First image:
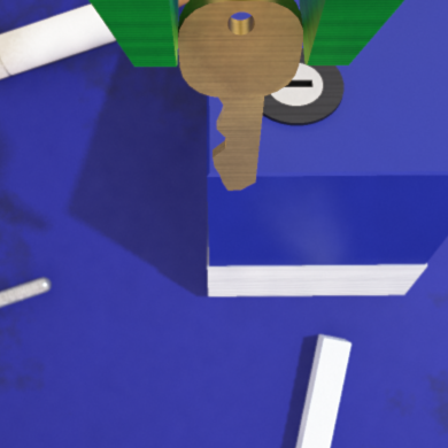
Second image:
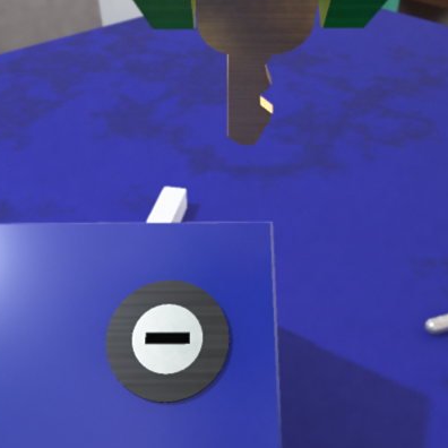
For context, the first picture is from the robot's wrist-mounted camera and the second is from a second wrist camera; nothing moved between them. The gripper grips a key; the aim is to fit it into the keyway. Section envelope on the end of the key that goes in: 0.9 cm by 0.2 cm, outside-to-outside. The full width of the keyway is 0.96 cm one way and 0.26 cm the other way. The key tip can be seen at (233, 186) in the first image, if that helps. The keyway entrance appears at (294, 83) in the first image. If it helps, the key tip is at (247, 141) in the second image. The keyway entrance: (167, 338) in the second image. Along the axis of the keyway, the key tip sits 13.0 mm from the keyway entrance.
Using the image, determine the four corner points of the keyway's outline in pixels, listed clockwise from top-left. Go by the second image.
(145, 332), (190, 332), (189, 344), (144, 344)

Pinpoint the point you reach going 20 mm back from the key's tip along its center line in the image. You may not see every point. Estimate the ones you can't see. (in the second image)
(251, 81)

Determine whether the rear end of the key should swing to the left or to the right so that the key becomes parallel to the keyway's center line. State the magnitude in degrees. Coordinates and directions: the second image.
0 deg

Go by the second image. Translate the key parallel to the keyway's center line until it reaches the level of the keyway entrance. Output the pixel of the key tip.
(246, 171)

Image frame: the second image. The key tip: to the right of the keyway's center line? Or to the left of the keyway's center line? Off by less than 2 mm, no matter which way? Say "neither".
right

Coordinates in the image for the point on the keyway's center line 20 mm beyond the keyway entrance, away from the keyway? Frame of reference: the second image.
(155, 311)

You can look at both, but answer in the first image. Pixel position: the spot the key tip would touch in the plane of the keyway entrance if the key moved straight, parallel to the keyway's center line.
(232, 216)

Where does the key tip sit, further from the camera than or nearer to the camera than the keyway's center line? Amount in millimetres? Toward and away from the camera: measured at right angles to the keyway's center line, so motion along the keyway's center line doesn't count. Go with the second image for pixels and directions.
further, 39 mm

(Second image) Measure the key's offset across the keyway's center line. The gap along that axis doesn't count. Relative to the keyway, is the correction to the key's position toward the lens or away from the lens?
Toward the lens

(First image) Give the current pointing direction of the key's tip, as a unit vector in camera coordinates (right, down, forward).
[0.01, 0.41, 0.91]

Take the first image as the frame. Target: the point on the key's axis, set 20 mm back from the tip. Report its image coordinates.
(236, 125)

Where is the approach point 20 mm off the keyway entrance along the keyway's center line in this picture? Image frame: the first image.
(305, 21)

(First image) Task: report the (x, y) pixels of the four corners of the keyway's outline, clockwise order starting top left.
(276, 80), (312, 79), (313, 87), (277, 87)

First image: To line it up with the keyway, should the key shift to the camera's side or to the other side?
the other side

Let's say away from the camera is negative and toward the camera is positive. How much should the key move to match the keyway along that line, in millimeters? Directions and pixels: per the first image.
-43 mm
